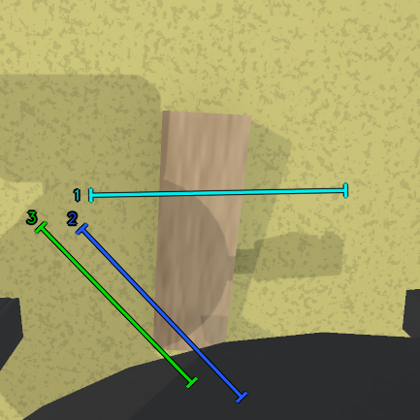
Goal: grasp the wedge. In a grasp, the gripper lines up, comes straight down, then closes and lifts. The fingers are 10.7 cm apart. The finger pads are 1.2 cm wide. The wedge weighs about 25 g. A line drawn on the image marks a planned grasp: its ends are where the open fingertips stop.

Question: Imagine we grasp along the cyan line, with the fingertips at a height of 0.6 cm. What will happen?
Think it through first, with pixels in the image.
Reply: Open fingertips: [90, 195] and [345, 190]
Way in: clear.
The fingers overlap it by 1.0 cm from their tips.
Width at the pads: 3.3 cm
Once gripped, the pads press on it about 5° from head-on.
Weight: about 25 g
Center of mass: [198, 211], 0.8 cm horizontally from the middle of where it's gripped
The pads can hold that.
Answer: It's held firmly, and lifts cleanly.
